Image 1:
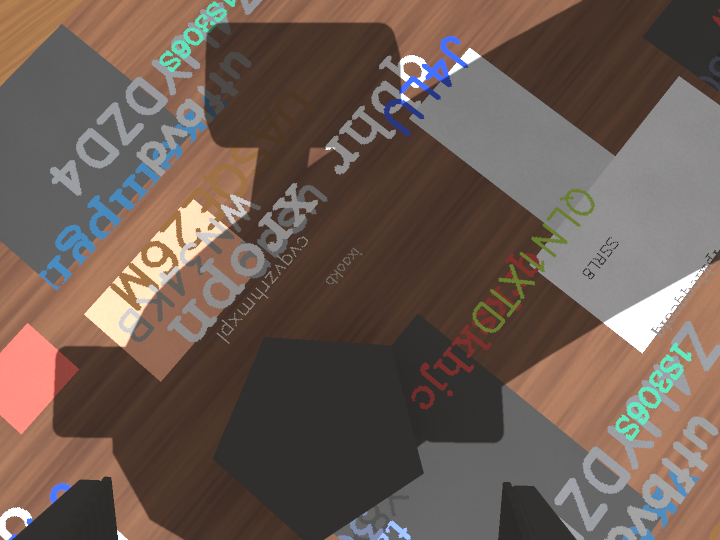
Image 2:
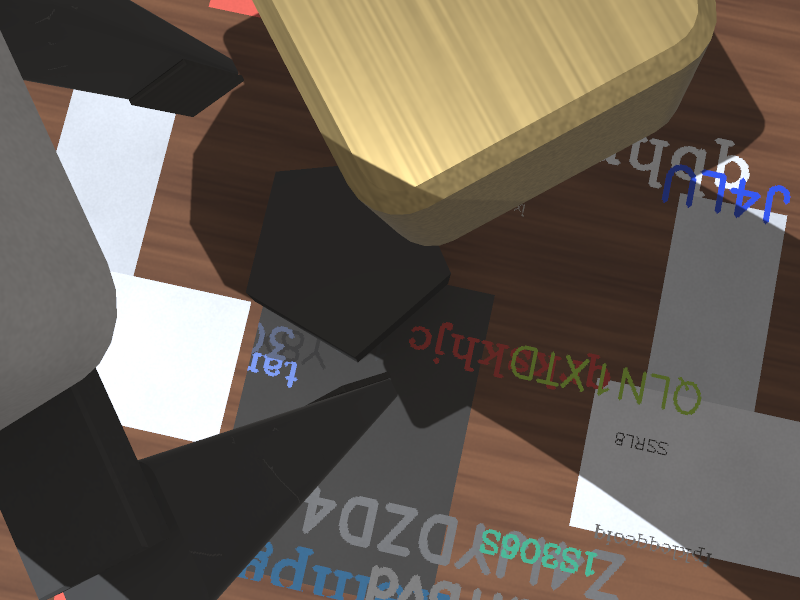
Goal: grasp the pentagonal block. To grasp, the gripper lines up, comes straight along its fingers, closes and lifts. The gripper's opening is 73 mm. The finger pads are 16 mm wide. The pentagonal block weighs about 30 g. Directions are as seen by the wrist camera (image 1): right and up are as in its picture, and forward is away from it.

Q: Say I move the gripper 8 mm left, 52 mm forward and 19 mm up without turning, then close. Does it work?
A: Yes.

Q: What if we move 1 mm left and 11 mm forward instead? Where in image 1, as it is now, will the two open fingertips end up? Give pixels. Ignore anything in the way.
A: [134, 491] and [484, 496]

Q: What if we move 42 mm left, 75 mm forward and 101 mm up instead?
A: [76, 92] and [310, 94]
